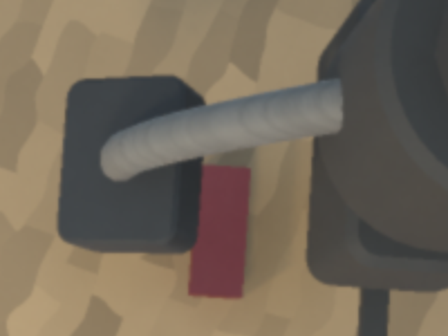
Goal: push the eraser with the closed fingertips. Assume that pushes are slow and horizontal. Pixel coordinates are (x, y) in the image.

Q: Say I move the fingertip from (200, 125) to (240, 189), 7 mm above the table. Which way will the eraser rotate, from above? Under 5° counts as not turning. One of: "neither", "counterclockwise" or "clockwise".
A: clockwise
